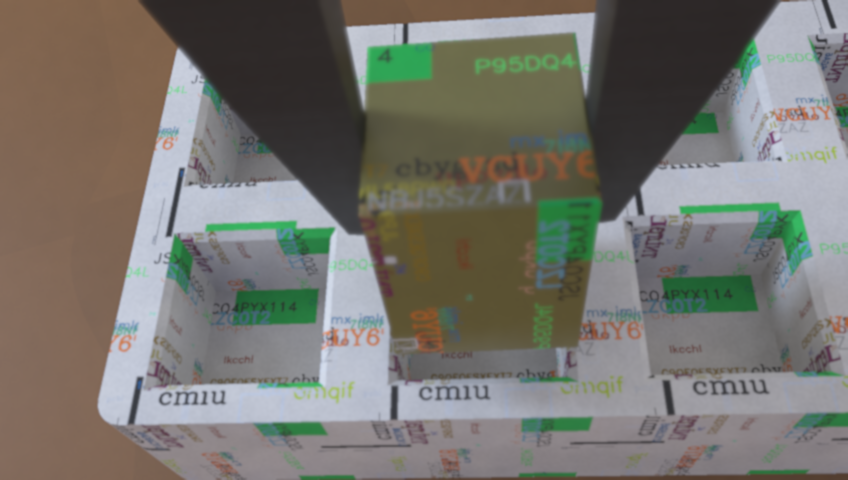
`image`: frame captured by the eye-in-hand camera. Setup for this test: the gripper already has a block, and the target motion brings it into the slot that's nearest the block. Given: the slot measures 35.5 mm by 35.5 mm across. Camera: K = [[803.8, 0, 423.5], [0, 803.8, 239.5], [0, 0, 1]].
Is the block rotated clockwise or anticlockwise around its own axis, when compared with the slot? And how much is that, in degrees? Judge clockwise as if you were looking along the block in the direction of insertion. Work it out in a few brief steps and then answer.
Across its lower end, its midline runs from (401, 278) to (565, 270)
Matched to the slot, that would run from (401, 277) to (565, 271)
So it's rolled about 1° anticlockwise
=> 1° anticlockwise
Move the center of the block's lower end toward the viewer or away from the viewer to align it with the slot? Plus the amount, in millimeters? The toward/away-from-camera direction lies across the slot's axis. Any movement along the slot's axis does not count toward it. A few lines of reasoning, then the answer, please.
Lower end at (482, 274), slot at (479, 298)
Gap along the axis ≈ 11.5 mm
Pushed straight in, it lands at (484, 299)
Its miss has a component of 1.9 px toward the viewer
Scale that way ≈ 4.16 px/mm
Offset = 1.9 / 4.16 = 0.5 mm
=> 0.5 mm away
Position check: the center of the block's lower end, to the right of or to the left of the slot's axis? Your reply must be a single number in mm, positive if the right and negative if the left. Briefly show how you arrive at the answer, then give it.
Lower end at (482, 274), slot at (479, 298)
Gap along the axis ≈ 11.5 mm
Pushed straight in, it lands at (484, 299)
Its miss has a component of 4.2 px to the right
Scale that way ≈ 4.64 px/mm
Offset = 4.2 / 4.64 = 0.9 mm
=> 0.9
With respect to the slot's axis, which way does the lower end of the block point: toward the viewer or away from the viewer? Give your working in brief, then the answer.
If it were straight, the block would be seen about 28° from end-on
It's seen about 31° from end-on
Its upper end leans 31 - 28 = 3° away from the viewer, so its lower end points toward the viewer
=> toward
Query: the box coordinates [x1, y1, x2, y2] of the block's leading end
[400, 203, 574, 353]
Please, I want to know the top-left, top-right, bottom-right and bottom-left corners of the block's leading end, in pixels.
(402, 211), (557, 203), (574, 345), (400, 353)
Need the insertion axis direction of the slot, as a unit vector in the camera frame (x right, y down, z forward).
[0.09, 0.51, 0.86]
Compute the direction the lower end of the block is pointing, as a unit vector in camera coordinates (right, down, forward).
[0.09, 0.54, 0.83]
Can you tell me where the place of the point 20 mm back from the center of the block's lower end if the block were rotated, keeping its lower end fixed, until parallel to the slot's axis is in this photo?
(480, 223)
